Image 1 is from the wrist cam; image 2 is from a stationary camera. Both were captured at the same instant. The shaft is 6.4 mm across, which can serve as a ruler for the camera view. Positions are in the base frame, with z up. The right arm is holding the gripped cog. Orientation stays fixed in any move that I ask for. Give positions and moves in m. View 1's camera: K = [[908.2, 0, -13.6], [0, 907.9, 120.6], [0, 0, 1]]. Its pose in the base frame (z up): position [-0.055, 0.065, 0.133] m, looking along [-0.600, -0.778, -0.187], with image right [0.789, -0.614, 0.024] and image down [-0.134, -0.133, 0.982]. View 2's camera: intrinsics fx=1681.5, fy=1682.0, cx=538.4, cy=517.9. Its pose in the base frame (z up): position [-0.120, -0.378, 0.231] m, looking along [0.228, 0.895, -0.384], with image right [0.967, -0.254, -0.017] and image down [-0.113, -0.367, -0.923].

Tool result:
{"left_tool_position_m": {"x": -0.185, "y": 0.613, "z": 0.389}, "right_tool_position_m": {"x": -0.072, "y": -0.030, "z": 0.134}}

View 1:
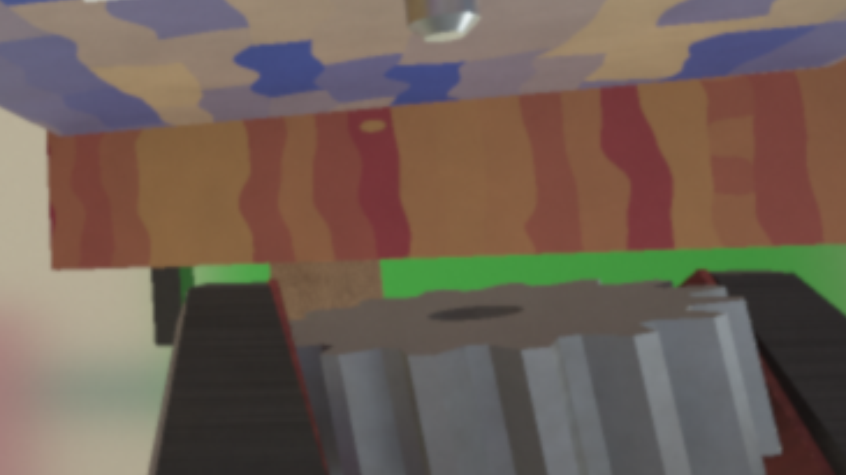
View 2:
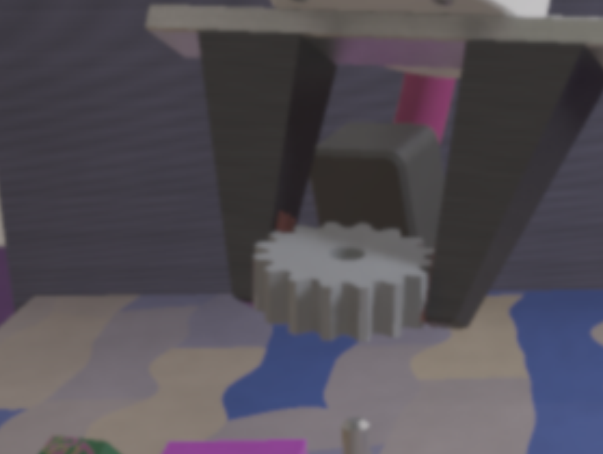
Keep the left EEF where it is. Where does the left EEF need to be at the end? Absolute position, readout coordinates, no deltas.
{"x": -0.185, "y": 0.613, "z": 0.389}
